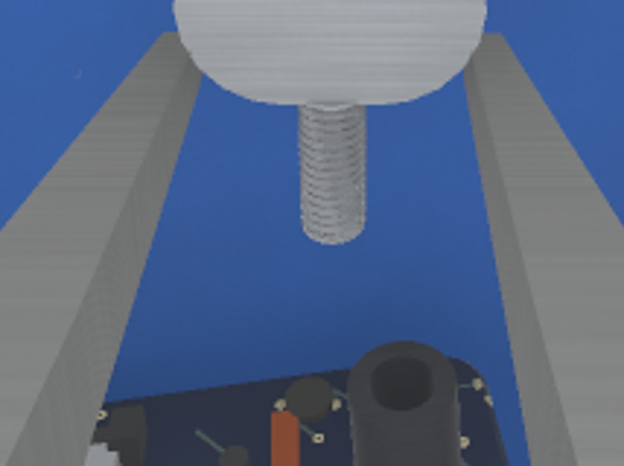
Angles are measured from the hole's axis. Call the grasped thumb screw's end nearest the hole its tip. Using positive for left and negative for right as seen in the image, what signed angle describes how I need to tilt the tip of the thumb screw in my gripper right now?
-4.3°

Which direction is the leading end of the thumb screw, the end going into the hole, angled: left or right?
left

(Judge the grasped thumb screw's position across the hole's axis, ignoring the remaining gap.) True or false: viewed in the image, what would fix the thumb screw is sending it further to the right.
True

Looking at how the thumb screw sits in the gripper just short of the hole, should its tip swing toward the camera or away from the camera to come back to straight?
Its tip should swing 3.3° toward the camera.

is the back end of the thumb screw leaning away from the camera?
no
